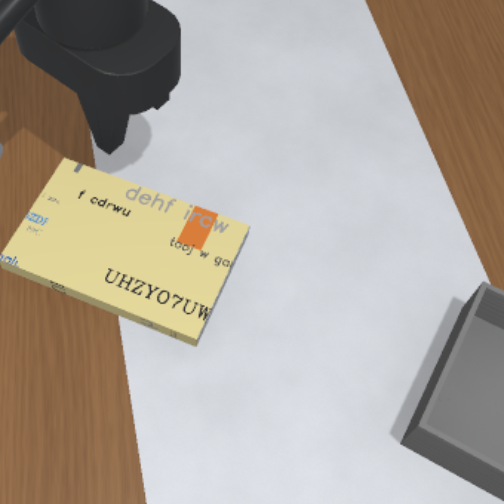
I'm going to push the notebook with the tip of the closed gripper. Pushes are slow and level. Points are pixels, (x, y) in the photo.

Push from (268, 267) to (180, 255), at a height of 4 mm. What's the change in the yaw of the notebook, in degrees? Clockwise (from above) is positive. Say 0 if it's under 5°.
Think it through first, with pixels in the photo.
In the photo, it goes mostly left.
The center of mass is at (126, 246).
The push's line passes through the center of mass.
Pushing left, through the center of mass, slides it with almost no turn.
Answer: 0
